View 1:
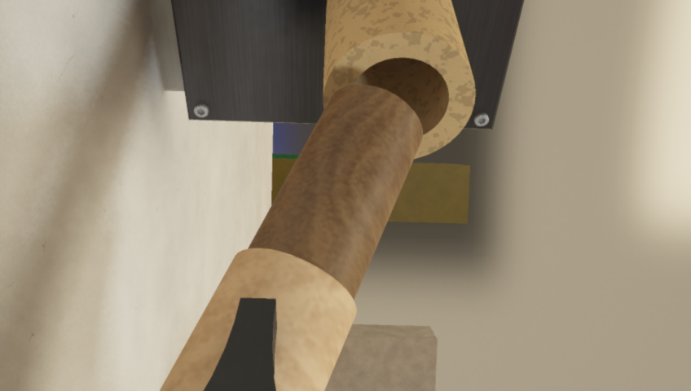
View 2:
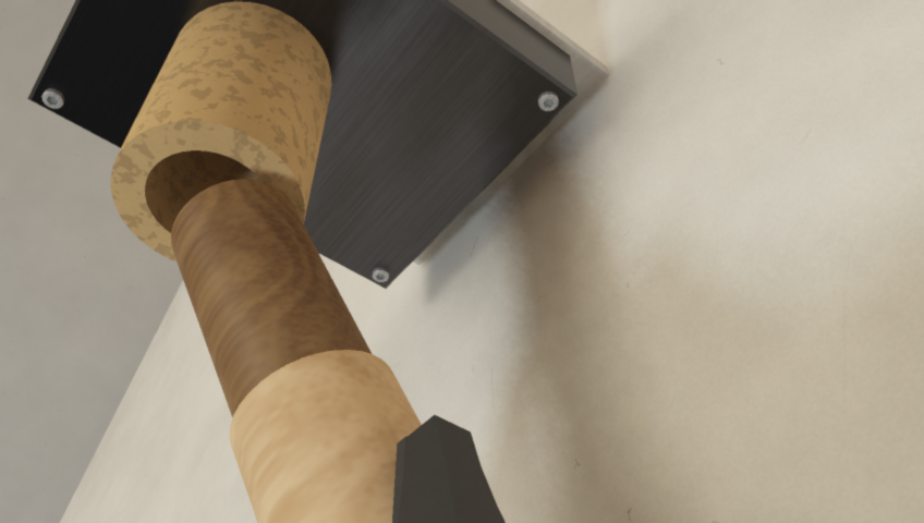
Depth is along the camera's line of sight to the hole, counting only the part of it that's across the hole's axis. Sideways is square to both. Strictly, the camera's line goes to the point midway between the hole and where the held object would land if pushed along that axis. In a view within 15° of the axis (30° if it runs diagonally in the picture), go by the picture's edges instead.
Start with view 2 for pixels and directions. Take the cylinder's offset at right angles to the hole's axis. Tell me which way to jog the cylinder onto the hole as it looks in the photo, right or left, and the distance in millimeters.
Left, 5.9 millimeters

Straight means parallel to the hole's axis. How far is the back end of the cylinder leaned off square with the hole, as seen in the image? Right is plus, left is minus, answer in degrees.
24°

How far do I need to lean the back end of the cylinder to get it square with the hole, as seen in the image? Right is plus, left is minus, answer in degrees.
-24°

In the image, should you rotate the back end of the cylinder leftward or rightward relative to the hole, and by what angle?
Leftward, 24°
